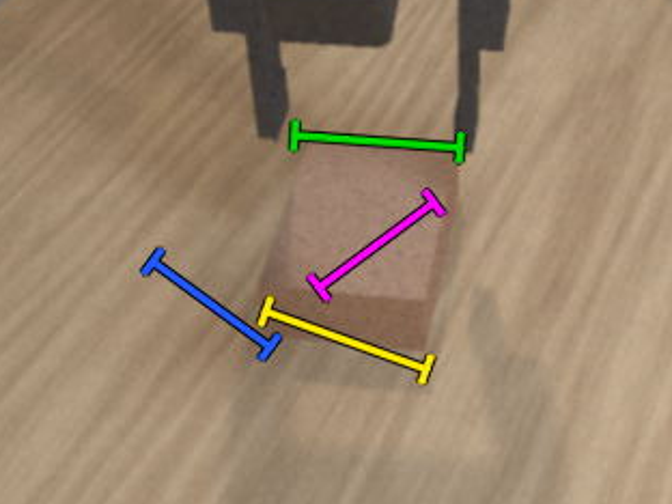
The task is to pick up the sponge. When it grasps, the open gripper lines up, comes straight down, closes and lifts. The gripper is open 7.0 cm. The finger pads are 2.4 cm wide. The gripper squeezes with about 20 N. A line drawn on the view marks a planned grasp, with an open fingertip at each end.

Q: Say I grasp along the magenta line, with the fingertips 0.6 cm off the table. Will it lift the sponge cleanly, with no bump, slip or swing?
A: No
